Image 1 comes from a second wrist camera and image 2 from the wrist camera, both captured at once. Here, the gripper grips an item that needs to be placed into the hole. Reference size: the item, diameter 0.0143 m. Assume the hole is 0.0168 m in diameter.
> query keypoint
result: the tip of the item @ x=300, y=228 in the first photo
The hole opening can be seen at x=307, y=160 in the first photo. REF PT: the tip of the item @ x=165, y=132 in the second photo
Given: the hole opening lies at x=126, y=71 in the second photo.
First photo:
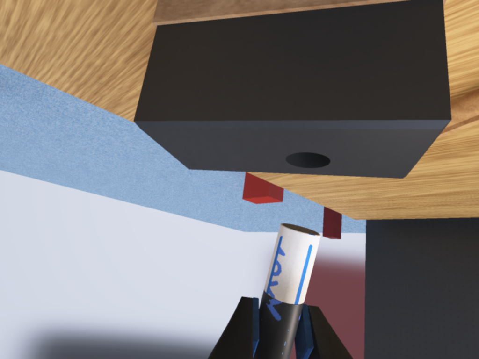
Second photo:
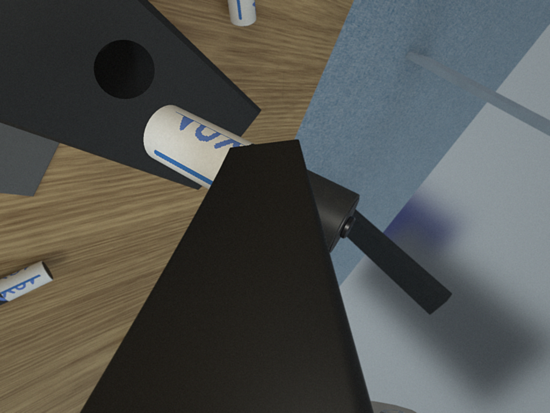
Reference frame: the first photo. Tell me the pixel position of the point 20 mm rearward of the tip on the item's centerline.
x=286, y=283

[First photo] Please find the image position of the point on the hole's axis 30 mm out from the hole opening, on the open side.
x=302, y=239

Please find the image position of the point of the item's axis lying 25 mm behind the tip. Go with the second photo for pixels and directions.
x=246, y=174

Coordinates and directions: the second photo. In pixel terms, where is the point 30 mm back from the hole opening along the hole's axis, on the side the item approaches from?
x=178, y=127

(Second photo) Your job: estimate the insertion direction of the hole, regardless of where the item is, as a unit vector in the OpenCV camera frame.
[-0.63, -0.65, 0.42]

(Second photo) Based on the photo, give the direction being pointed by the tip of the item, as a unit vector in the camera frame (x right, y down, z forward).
[-0.85, -0.46, 0.27]

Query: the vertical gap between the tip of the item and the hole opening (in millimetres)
26.7 mm

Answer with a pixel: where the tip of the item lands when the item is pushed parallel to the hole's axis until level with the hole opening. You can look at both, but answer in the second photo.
x=121, y=82

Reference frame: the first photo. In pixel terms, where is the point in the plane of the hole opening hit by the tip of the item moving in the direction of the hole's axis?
x=305, y=157

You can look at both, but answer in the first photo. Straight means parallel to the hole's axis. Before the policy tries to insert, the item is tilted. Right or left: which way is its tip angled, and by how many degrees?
Right, 10 degrees

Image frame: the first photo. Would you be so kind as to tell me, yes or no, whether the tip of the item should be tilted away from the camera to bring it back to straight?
Yes

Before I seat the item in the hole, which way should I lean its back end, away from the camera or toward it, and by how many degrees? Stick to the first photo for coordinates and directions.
Toward the camera, by 16 degrees.

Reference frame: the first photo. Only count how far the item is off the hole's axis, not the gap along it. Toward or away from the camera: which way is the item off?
Toward the camera

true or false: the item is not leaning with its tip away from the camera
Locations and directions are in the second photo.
true

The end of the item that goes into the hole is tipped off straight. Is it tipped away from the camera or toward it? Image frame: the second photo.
toward
